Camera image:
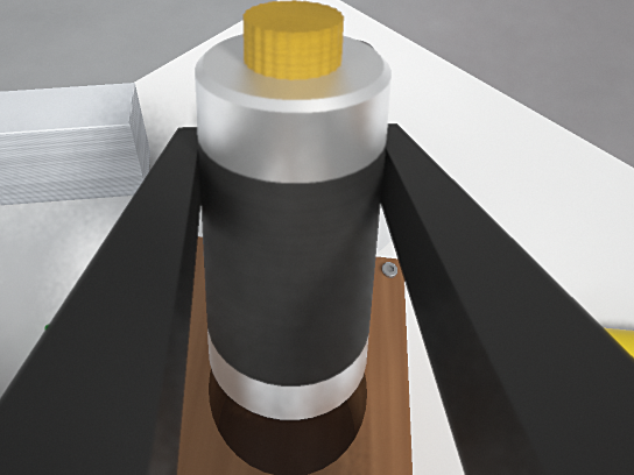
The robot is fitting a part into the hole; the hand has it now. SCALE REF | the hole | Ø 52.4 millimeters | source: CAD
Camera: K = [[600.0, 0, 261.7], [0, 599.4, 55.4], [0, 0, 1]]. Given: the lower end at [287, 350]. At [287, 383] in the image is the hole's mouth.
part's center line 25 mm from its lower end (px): [288, 290]
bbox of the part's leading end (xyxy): [215, 296, 359, 418]
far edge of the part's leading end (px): [288, 296]
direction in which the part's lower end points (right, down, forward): [0.00, 0.92, 0.39]
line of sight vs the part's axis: 41°
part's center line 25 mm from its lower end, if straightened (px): [288, 314]
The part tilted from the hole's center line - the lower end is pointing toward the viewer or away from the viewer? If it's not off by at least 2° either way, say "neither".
toward
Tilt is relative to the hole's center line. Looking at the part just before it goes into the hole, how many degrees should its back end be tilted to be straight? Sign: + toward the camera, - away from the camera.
+19°
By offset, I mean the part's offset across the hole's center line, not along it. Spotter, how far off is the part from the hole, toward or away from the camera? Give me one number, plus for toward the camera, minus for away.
-4.9 mm
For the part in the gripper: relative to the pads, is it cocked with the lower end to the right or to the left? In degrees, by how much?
0°
